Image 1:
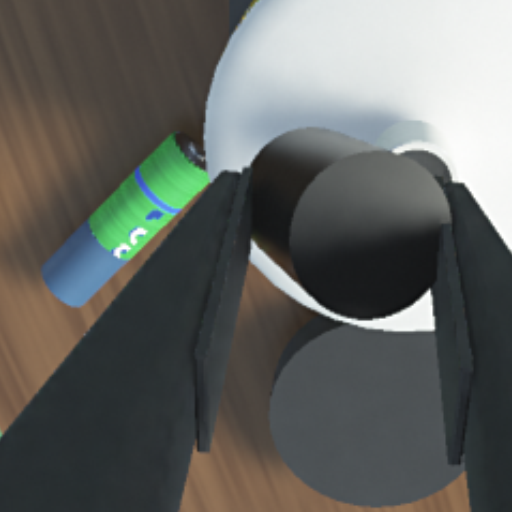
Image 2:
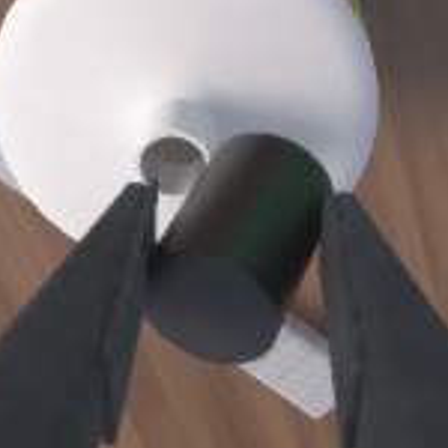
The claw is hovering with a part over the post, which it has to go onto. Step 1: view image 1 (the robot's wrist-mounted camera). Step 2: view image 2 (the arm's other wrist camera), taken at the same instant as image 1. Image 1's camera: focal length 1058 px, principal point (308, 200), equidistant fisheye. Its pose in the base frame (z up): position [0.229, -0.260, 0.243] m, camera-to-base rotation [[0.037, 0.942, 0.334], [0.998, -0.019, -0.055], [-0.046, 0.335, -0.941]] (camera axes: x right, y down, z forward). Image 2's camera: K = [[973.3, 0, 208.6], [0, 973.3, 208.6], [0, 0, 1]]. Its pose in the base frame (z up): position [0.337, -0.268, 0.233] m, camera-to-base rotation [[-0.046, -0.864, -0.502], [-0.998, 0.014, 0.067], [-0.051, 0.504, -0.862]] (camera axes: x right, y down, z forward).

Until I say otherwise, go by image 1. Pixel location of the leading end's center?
(309, 198)

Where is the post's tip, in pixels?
(416, 184)

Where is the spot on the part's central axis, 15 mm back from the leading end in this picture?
(345, 219)

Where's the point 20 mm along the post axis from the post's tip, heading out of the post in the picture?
(425, 240)

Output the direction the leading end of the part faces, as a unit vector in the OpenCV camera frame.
[-0.27, -0.17, 0.95]

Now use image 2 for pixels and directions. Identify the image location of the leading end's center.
(270, 186)

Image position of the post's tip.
(173, 166)

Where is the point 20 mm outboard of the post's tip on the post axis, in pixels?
(159, 241)

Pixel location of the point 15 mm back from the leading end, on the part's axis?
(233, 257)

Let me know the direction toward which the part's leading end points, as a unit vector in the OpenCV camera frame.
[0.36, -0.61, 0.71]

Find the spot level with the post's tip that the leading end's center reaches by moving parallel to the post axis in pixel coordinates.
(270, 167)

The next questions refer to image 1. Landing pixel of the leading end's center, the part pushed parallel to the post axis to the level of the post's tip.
(311, 183)

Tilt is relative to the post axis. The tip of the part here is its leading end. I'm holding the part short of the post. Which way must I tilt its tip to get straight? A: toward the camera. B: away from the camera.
A

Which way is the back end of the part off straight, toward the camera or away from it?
Toward the camera, by 9°.

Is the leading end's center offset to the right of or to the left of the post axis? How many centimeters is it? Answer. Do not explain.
1.4 cm left

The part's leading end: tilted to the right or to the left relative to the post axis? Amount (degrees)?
18 deg left

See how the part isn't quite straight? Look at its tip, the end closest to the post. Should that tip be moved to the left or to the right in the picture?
Right

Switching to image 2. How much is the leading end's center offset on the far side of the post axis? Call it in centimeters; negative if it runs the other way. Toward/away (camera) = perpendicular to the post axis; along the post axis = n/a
-0.1

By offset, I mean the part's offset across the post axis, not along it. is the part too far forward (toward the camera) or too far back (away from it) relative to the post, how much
too far forward, 1 mm
